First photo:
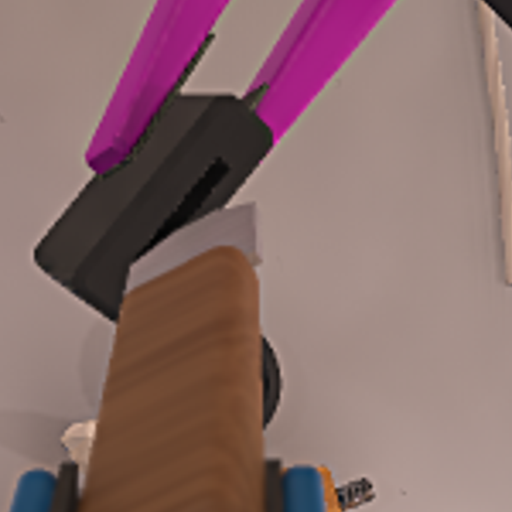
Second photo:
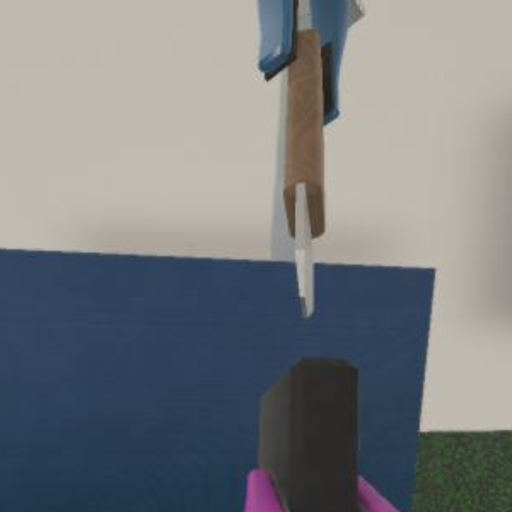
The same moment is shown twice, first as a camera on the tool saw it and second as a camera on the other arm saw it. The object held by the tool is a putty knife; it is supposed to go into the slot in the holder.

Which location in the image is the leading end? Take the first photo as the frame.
[196, 224]
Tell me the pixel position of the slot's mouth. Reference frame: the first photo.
[183, 212]
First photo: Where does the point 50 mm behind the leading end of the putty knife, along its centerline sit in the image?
[185, 342]
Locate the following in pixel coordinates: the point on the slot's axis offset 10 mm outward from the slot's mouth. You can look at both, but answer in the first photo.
[198, 217]
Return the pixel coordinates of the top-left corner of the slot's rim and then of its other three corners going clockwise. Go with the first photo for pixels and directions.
[218, 156], [231, 167], [148, 269], [135, 258]
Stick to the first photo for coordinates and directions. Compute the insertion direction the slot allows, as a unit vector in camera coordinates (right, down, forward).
[-0.35, -0.17, 0.92]
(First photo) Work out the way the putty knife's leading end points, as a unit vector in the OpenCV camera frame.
[-0.05, -0.40, 0.92]
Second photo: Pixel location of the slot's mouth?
[297, 378]
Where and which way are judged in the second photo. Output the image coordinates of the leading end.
[304, 307]
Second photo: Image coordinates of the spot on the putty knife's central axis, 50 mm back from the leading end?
[305, 171]
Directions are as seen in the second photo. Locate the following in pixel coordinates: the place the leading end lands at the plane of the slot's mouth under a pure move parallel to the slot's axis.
[302, 380]
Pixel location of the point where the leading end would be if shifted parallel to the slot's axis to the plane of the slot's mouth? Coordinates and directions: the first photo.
[169, 215]
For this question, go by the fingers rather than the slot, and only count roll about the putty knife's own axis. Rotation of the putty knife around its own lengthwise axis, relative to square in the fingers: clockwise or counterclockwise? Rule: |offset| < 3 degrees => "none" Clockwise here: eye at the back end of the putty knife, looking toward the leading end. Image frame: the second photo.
Counterclockwise
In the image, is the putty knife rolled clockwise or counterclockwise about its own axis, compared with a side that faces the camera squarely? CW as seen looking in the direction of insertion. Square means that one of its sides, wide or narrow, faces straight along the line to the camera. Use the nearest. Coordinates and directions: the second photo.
Clockwise
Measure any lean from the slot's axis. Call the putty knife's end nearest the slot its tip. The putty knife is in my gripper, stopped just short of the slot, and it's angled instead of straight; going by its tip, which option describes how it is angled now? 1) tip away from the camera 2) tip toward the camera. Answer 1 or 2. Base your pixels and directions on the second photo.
2
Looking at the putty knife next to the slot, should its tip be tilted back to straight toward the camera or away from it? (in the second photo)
Its tip should be tilted back away from the camera.
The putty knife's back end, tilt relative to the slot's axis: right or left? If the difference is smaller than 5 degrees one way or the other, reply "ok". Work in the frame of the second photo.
ok
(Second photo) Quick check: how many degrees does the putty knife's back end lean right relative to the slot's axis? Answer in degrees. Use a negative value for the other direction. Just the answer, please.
0
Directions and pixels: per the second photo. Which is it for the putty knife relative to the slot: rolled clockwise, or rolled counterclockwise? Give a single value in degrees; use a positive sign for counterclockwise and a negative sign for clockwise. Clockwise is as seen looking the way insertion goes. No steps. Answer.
-19
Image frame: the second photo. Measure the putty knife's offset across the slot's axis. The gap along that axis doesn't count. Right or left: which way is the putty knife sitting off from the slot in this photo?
right
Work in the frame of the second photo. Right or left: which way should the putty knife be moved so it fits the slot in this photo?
left
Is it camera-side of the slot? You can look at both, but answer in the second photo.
No.
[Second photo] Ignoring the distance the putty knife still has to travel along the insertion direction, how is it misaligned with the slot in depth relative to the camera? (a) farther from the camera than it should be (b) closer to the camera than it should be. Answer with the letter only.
a
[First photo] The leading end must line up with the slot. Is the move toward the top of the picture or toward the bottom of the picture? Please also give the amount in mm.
Up, 1 mm
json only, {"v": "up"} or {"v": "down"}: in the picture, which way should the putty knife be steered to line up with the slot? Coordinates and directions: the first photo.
{"v": "up"}
